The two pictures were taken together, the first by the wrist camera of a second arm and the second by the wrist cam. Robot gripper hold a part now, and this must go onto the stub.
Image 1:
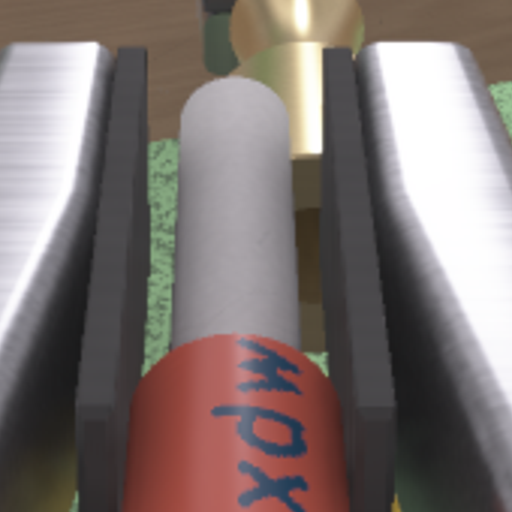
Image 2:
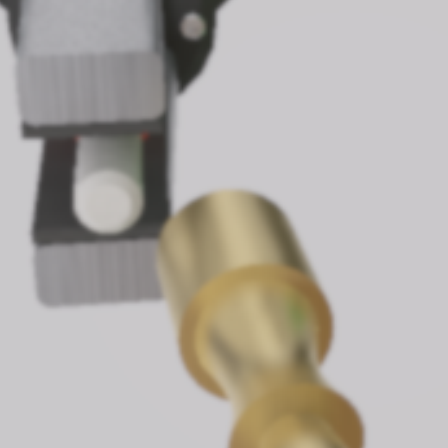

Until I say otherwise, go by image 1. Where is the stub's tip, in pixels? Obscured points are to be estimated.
(234, 115)
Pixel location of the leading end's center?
(313, 256)
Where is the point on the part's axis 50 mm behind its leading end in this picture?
(295, 13)
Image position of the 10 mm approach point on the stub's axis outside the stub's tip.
(234, 51)
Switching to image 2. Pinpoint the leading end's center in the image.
(227, 253)
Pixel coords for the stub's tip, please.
(108, 206)
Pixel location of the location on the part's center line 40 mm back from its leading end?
(286, 415)
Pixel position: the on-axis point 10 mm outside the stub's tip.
(107, 239)
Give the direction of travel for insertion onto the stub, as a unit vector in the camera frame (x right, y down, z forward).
[-0.13, -0.40, 0.91]
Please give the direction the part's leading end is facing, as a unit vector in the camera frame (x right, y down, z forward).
[-0.22, -0.40, 0.89]
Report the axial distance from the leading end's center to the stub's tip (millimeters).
2.4 mm
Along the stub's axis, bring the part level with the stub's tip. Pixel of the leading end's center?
(226, 245)
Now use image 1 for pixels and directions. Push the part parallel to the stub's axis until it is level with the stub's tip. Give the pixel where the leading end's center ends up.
(315, 274)
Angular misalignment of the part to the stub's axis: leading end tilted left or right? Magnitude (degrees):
0 degrees
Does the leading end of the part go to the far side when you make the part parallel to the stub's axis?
Yes
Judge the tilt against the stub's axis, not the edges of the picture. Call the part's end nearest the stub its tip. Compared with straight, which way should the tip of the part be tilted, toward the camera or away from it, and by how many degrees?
Away from the camera, 5°
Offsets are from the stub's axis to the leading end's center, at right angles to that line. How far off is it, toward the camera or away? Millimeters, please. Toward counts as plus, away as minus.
-14.9 mm
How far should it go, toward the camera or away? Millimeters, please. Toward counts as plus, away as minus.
+14.9 mm
